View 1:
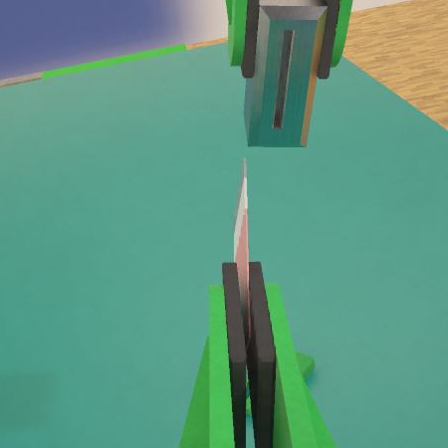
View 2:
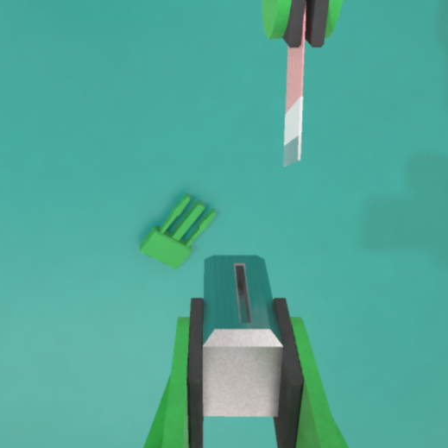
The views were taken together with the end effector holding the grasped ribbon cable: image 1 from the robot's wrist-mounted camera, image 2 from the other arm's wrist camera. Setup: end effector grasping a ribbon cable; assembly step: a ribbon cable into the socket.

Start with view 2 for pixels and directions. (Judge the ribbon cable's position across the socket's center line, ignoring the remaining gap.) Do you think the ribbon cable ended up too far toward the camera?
No
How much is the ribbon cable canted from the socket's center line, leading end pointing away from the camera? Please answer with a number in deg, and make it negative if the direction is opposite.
-20
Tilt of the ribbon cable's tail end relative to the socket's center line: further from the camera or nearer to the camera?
Further
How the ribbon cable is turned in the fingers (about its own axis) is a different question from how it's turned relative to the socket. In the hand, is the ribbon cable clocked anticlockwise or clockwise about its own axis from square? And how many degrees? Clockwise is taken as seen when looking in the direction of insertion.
Clockwise, 4°
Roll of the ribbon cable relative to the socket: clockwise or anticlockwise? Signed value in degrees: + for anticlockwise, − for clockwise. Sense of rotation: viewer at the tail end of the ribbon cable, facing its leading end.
-1
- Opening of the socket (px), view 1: (282, 82)
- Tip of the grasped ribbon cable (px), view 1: (239, 190)
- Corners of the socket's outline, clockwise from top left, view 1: (284, 31), (292, 31), (281, 127), (273, 127)
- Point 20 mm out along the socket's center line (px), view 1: (297, 135)
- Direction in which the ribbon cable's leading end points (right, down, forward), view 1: [0.03, -0.84, 0.54]
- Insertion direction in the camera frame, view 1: [0.00, -0.61, 0.79]
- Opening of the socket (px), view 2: (242, 289)
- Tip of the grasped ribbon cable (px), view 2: (290, 163)
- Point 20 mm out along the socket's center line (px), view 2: (245, 181)
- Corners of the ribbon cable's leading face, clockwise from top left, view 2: (283, 166), (297, 160), (299, 160), (285, 166)
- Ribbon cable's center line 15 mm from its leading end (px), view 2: (294, 77)
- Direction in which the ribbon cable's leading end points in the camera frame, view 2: [-0.02, 0.99, 0.12]
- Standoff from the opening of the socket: 19 mm
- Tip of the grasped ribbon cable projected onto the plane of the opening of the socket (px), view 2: (284, 259)
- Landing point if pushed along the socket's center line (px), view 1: (233, 134)
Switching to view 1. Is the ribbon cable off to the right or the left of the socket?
It's off to the left.
